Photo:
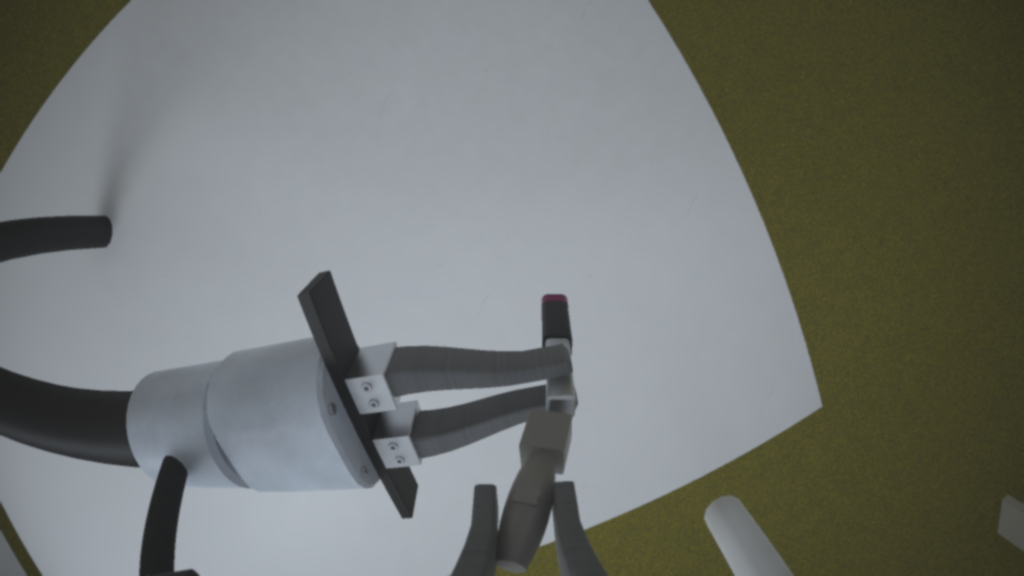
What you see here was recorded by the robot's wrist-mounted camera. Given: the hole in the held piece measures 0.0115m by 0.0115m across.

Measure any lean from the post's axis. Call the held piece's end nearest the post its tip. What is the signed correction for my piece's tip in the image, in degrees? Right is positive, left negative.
-13.2°
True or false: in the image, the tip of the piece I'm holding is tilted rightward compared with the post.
True
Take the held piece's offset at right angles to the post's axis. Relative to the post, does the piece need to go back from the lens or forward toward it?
Forward toward the lens, 1.9 mm.
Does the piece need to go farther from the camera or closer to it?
Closer to the camera, by 1.9 mm.
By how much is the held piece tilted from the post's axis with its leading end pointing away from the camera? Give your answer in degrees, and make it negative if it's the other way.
-11.5
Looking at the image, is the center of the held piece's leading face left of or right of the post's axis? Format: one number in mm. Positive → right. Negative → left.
-3.7
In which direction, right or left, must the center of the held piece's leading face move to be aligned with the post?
Right
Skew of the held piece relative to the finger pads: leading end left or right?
Right
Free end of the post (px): (561, 408)
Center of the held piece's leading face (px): (551, 424)
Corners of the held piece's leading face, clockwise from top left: (530, 407), (572, 413), (571, 439), (531, 433)
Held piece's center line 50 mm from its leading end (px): (515, 550)
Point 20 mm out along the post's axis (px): (563, 445)
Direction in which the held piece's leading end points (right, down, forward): [0.25, -0.57, 0.78]
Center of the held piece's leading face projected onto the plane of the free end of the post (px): (551, 413)
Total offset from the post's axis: 4.2 mm
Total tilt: 17.5°
